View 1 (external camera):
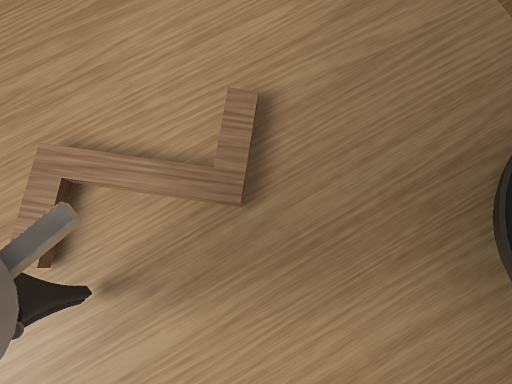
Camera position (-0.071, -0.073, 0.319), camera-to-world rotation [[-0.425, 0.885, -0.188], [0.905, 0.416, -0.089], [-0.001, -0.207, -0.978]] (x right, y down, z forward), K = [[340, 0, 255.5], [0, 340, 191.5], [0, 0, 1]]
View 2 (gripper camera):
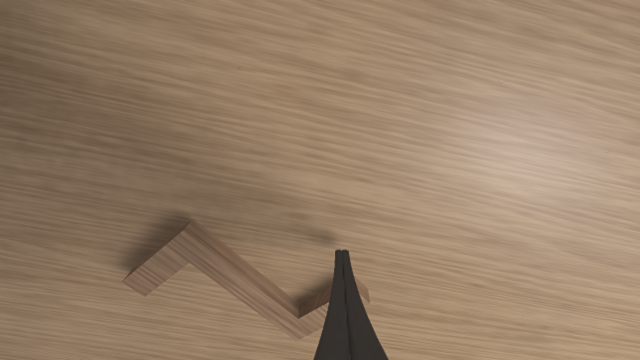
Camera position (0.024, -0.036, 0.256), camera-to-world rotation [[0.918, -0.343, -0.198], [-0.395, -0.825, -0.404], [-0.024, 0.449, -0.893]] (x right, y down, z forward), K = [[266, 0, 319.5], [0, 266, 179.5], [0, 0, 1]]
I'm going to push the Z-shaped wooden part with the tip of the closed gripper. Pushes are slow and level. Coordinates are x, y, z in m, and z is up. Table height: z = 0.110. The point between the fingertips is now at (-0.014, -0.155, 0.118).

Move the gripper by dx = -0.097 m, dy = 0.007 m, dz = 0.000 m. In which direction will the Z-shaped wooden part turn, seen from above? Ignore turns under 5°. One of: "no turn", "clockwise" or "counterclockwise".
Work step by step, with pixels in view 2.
The push goes from (341, 252) to (214, 283).
In view 2, it goes mostly left.
The center of mass is at (249, 285).
The push's line passes above the center of mass.
Pushing left, above the center of mass, turns it counterclockwise.
Answer: counterclockwise
